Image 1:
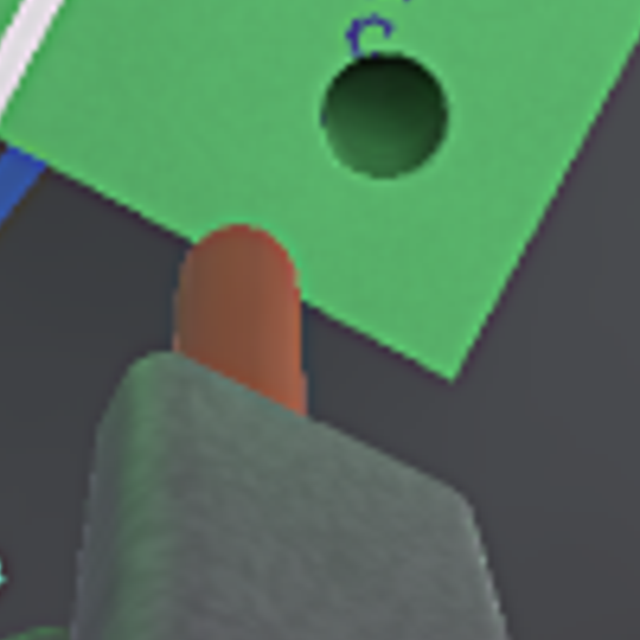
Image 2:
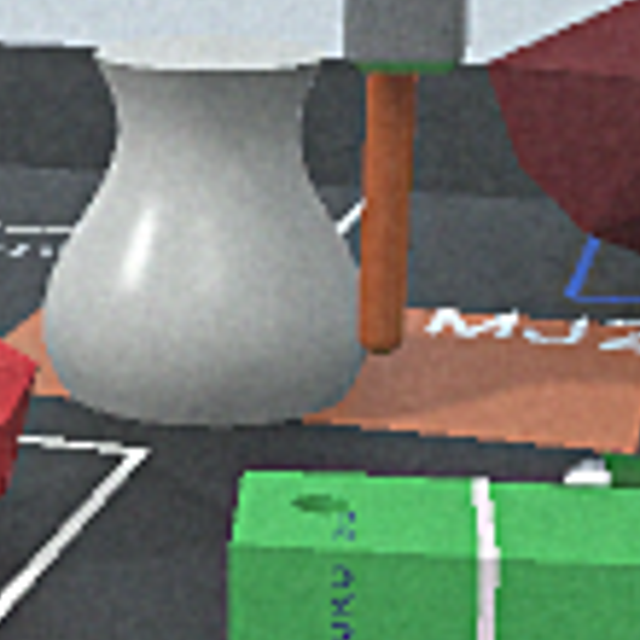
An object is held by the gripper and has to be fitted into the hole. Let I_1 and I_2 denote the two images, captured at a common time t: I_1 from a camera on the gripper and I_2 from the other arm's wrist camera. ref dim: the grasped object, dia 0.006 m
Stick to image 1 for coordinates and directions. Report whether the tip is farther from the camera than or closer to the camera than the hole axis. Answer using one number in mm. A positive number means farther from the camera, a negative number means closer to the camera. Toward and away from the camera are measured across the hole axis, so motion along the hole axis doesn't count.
1
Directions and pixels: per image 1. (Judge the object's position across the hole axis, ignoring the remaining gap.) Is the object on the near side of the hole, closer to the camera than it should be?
No
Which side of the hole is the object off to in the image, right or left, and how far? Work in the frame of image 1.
Left, 8 mm
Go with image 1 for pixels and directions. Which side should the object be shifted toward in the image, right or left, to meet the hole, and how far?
Right, 8 mm
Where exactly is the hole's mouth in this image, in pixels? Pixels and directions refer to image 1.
(383, 117)
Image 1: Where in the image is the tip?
(238, 267)
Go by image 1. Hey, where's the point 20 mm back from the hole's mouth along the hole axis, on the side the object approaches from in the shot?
(398, 258)
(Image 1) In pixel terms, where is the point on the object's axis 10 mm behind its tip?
(237, 345)
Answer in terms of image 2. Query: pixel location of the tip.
(379, 353)
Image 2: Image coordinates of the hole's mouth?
(322, 503)
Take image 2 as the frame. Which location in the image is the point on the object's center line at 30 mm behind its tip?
(390, 123)
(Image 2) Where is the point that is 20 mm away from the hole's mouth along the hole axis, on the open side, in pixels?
(326, 352)
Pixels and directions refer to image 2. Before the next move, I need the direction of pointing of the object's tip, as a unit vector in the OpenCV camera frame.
[0.00, 0.96, 0.27]
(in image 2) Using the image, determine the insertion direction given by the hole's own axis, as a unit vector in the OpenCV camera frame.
[0.01, 0.97, 0.23]
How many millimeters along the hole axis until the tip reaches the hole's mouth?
19 mm
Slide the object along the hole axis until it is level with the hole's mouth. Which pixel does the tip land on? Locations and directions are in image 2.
(374, 493)
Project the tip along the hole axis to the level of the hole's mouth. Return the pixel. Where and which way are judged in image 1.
(243, 133)
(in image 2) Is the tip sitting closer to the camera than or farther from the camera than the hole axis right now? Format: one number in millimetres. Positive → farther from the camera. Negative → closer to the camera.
5
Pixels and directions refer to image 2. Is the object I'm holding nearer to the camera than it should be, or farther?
It's farther than it should be.
